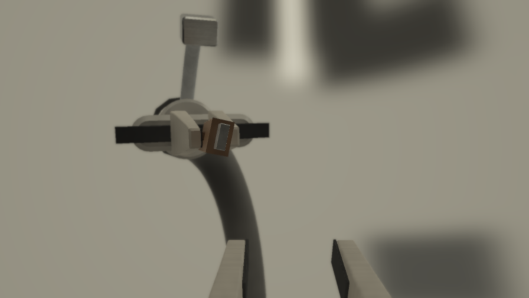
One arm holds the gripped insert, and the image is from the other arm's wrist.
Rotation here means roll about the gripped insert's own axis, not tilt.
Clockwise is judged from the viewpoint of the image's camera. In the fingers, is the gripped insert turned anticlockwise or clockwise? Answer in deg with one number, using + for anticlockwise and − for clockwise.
-14
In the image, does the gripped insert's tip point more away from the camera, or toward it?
toward
